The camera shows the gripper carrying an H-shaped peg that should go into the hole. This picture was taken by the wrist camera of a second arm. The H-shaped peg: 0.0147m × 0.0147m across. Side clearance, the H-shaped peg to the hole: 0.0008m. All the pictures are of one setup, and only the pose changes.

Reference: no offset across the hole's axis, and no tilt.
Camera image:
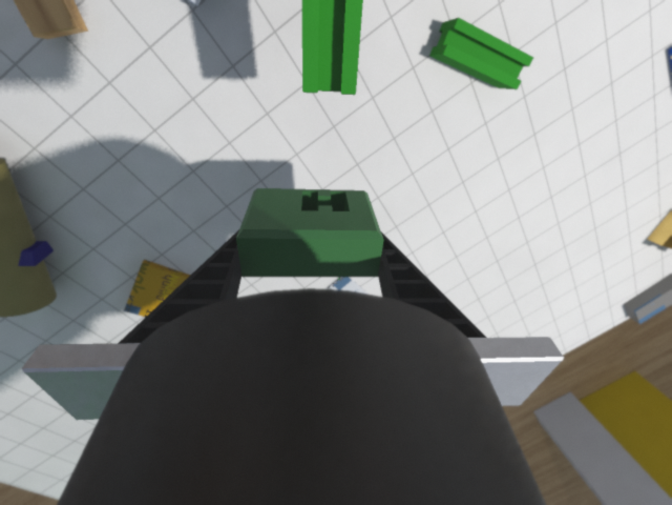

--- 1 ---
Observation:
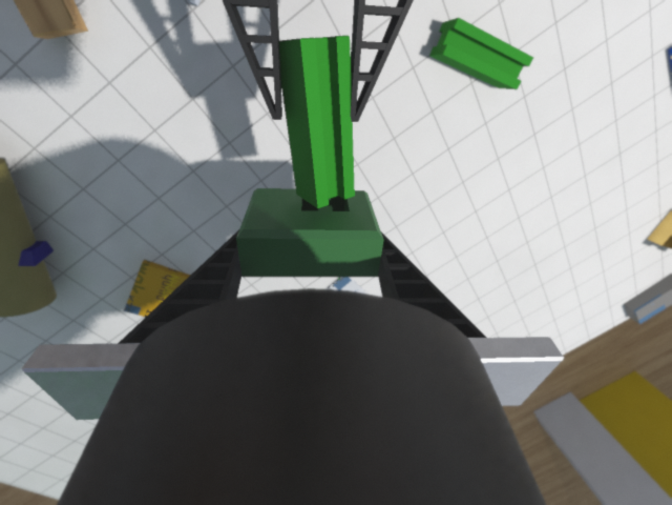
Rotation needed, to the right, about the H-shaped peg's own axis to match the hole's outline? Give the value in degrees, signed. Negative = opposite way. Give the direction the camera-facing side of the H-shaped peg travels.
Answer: -30
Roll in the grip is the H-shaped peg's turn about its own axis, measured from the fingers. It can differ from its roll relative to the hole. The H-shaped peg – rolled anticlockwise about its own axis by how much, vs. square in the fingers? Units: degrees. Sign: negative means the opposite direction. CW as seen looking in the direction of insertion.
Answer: 28
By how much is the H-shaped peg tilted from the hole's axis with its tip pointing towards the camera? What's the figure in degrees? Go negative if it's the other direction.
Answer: 1
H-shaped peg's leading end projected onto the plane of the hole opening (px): (324, 203)
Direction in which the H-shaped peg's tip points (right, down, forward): [0.06, 0.83, 0.55]

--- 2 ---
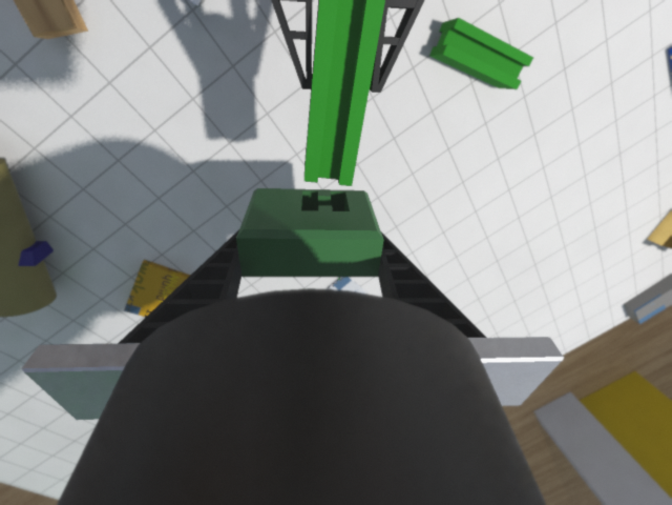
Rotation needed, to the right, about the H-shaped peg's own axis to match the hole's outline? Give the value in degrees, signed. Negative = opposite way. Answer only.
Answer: 0
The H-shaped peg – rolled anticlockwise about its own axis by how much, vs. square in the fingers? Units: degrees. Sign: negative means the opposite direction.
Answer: 0
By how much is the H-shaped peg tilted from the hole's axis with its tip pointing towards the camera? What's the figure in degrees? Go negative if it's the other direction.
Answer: 0
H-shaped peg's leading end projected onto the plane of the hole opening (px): (325, 208)
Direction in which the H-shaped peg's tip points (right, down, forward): [-0.14, 0.81, 0.56]

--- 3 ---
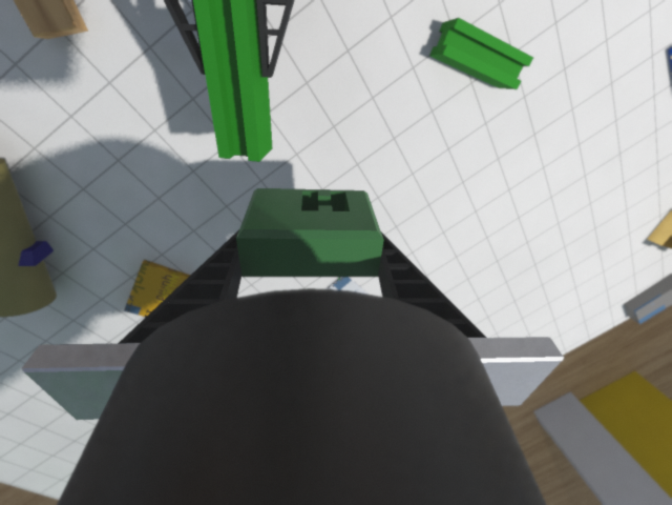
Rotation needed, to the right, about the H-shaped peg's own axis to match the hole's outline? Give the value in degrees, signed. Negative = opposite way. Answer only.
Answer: 11
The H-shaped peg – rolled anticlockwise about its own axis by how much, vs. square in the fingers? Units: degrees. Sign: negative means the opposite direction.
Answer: -11
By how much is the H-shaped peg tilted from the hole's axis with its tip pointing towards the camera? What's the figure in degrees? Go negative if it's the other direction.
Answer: 0
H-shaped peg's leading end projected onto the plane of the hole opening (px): (250, 184)
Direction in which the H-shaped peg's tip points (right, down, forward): [-0.05, 0.82, 0.57]
